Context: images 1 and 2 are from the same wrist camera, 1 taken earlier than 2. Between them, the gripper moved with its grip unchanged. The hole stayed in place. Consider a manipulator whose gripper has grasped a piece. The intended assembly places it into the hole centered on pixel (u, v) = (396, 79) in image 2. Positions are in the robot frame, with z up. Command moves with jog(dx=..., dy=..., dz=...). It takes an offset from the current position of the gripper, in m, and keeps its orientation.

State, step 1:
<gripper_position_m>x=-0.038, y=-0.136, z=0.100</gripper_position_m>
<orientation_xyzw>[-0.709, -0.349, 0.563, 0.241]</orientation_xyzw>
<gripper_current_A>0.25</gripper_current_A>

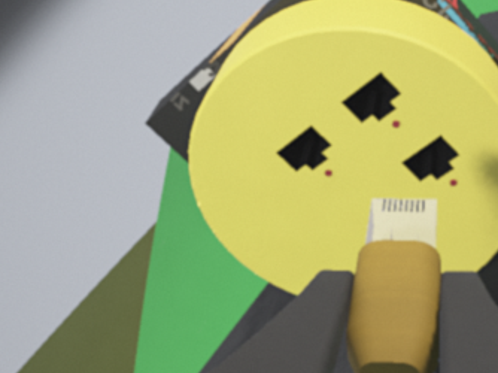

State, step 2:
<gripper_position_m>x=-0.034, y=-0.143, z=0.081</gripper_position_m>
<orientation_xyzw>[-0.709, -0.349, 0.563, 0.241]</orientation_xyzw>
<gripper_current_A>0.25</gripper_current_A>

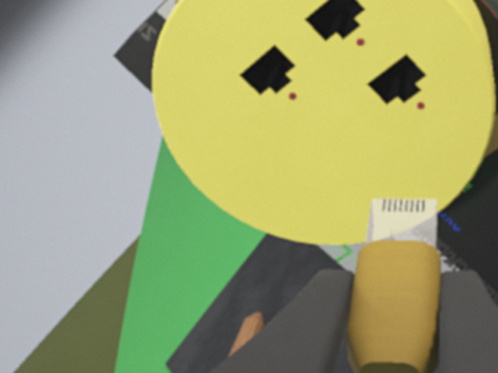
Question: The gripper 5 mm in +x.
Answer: jog(dx=0.005, dy=0.000, dz=0.000)
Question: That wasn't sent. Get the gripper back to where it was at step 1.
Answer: jog(dx=-0.004, dy=0.007, dz=0.019)
